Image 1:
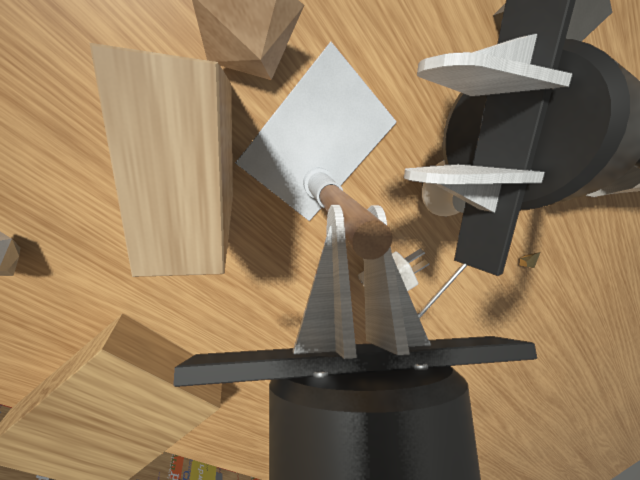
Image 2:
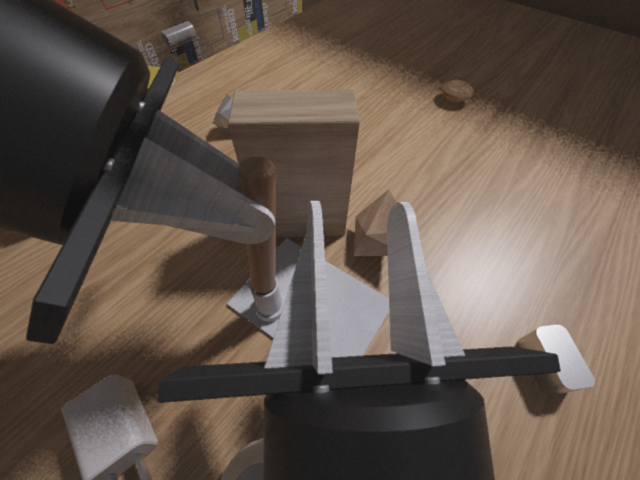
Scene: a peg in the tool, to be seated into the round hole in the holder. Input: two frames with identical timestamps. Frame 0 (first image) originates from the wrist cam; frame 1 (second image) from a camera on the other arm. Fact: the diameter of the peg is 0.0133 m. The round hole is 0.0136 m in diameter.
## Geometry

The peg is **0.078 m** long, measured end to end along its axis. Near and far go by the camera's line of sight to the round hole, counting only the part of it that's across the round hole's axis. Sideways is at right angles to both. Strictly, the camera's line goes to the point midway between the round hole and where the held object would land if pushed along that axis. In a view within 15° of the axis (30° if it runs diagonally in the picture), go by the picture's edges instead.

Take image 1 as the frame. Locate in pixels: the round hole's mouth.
(330, 195)
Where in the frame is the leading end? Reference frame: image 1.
(331, 196)
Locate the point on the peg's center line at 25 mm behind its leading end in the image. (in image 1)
(339, 205)
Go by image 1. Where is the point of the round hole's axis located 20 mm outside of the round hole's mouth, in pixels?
(340, 206)
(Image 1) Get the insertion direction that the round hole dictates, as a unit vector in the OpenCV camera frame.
[-0.24, -0.42, 0.88]
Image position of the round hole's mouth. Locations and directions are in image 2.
(263, 283)
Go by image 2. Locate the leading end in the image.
(263, 282)
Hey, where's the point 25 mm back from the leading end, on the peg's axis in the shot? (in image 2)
(261, 255)
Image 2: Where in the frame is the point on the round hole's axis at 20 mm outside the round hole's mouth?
(258, 266)
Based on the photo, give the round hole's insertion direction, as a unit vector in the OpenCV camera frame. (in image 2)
[-0.01, 0.56, 0.83]
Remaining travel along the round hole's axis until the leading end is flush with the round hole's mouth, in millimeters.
1.5 mm
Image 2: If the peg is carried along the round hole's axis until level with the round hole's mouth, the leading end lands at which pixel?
(263, 283)
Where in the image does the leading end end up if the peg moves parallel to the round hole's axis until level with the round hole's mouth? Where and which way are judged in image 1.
(330, 195)
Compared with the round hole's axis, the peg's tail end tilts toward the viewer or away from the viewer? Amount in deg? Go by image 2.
4° away
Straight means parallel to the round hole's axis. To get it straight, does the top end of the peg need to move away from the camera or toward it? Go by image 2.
Toward
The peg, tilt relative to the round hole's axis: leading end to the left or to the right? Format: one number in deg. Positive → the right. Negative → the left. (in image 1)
6
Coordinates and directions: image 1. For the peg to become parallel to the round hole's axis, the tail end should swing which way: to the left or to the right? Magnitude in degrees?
6° right
